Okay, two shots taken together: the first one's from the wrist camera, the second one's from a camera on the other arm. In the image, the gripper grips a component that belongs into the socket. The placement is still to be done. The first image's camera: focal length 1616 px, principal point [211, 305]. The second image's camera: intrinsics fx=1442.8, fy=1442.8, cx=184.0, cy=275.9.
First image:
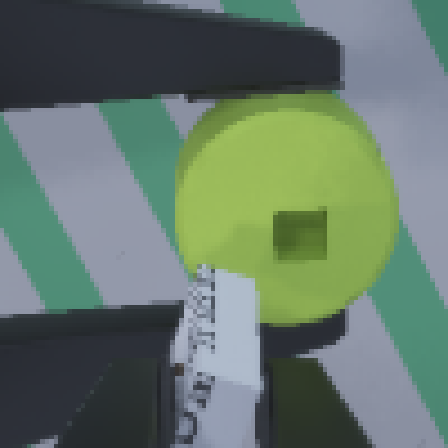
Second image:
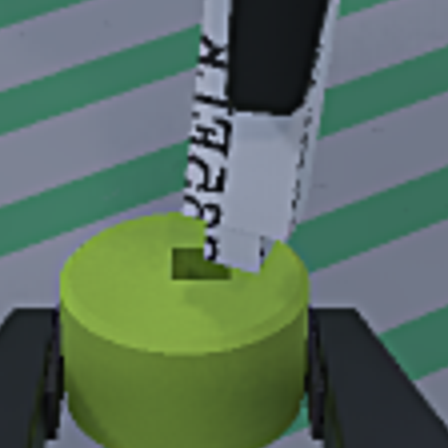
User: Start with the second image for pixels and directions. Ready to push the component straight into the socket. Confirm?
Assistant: No. Swing the component's rear end 5° left, pivoting on its tip. Turn it 20° counterclockwise, as seen from its rear end. Move the component 4.0 mm left and 10.8 mm away from the camera. Then push it straight in.
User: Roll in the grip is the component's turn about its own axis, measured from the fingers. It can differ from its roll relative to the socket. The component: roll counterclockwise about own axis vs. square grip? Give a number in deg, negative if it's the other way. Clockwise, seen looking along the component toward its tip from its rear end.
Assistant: -17
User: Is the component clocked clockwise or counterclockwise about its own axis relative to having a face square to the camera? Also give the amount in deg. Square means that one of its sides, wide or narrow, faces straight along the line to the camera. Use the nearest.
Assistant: Can't tell exactly from this view: somewhere between 36° clockwise and 2° clockwise. A closer look or another angle would help.
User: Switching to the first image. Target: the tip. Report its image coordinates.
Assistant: [214, 293]
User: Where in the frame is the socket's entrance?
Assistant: [300, 235]
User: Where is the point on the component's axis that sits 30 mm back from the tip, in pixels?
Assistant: [214, 423]
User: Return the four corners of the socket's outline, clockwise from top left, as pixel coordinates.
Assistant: [273, 211], [326, 208], [328, 259], [274, 262]
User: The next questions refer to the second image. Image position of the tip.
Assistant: [238, 252]
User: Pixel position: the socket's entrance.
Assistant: [200, 264]
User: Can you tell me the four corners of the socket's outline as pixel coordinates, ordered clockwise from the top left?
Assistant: [171, 248], [229, 248], [231, 280], [170, 280]
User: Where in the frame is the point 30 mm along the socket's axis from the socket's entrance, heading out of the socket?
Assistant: [202, 6]
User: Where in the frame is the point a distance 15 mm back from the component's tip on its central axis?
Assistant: [256, 121]
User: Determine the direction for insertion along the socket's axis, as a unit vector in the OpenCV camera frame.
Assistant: [0.00, 0.84, 0.55]
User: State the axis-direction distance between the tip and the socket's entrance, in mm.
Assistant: 8.3 mm
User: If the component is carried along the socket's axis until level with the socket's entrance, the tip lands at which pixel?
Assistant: [237, 321]
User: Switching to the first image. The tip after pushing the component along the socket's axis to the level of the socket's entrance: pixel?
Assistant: [212, 269]
